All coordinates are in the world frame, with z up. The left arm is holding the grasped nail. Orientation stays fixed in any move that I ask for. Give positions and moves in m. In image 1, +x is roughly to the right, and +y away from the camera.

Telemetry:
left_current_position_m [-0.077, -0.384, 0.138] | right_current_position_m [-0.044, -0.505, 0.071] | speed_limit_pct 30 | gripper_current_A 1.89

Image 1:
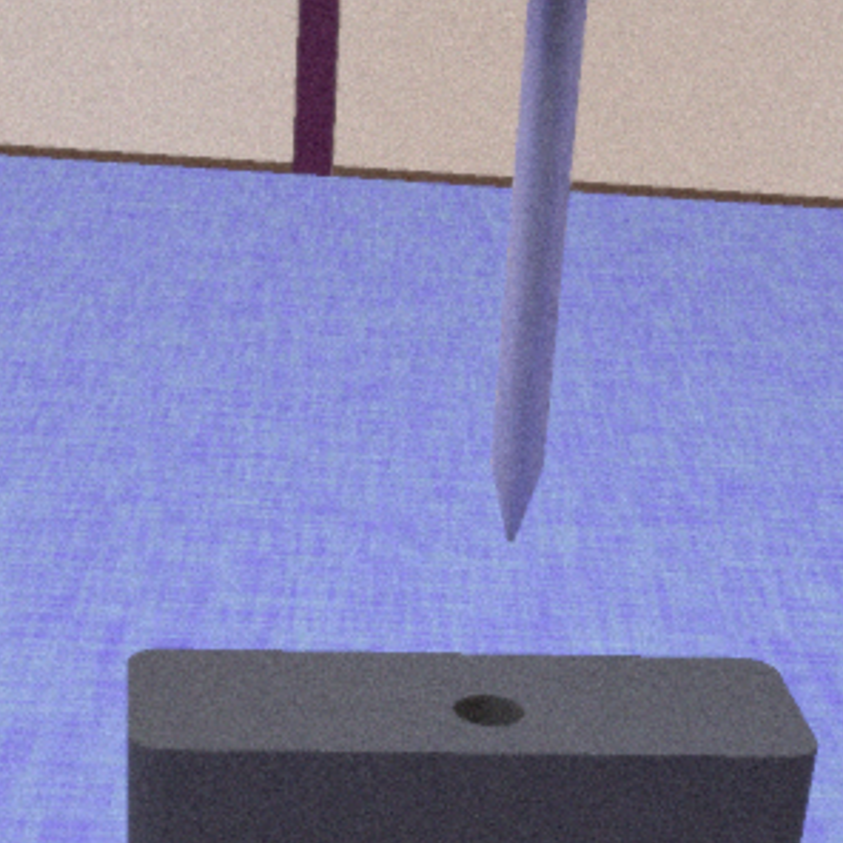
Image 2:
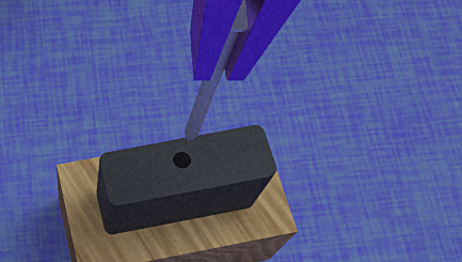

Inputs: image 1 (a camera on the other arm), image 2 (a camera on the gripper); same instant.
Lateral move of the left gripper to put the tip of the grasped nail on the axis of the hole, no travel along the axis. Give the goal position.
[-0.078, -0.384, 0.138]
